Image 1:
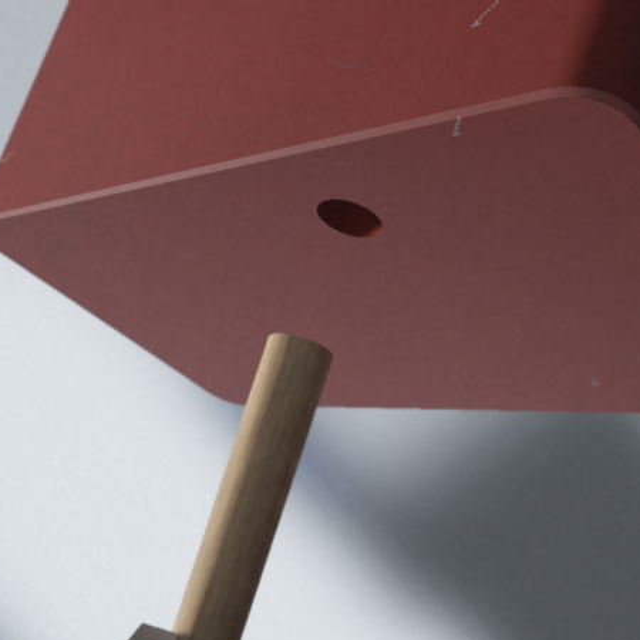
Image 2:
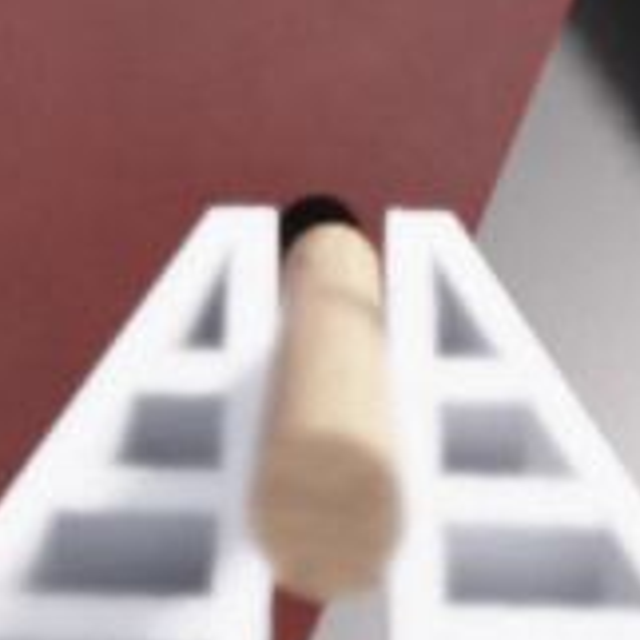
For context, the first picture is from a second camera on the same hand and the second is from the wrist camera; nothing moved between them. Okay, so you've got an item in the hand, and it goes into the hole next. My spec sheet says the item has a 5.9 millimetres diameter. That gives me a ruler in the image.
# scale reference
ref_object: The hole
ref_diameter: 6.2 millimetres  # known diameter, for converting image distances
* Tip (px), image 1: (301, 347)
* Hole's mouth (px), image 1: (349, 218)
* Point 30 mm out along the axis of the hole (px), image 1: (231, 530)
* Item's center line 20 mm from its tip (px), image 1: (229, 565)
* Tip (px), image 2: (331, 273)
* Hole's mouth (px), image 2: (318, 239)
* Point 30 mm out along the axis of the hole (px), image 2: (351, 329)
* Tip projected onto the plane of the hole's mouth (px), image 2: (318, 239)
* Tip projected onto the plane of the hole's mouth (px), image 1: (349, 218)
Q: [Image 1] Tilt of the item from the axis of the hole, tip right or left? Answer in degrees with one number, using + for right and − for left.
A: -2.5
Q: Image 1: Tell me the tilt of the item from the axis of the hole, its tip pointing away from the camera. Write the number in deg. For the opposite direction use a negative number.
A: -4.9
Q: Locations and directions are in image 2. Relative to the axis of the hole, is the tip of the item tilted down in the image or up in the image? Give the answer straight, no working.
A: Down
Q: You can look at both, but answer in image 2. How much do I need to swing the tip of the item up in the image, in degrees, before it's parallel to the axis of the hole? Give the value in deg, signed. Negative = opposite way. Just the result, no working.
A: 3.9
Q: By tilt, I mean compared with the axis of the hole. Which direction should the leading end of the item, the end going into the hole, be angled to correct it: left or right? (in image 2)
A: left
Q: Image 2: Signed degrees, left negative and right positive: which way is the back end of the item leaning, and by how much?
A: -3.9°
